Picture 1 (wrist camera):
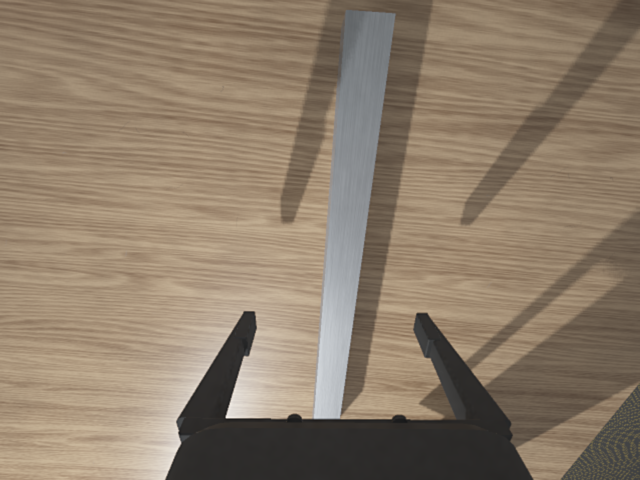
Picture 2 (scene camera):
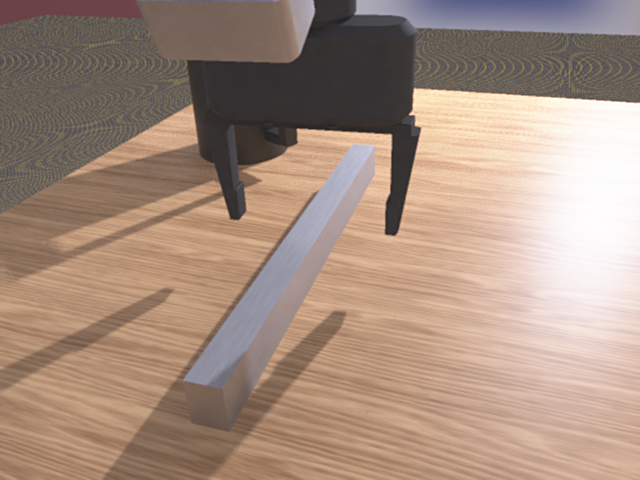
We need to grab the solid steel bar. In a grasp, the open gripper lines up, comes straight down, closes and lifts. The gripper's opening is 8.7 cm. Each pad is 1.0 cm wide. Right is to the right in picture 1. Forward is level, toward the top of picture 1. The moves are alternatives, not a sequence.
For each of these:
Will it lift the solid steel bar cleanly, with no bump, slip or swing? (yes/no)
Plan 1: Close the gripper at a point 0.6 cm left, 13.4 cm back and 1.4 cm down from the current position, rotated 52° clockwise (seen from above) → no
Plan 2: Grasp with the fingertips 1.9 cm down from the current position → yes
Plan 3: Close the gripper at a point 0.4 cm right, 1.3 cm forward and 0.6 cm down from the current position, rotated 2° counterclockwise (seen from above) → yes
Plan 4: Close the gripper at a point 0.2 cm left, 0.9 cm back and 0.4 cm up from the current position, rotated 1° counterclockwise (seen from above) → no
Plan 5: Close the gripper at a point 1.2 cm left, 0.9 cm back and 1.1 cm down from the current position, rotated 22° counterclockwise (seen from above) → no
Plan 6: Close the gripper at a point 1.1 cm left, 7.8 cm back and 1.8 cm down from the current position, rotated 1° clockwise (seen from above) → no
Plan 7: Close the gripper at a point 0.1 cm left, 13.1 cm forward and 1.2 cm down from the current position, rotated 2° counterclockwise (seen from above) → no
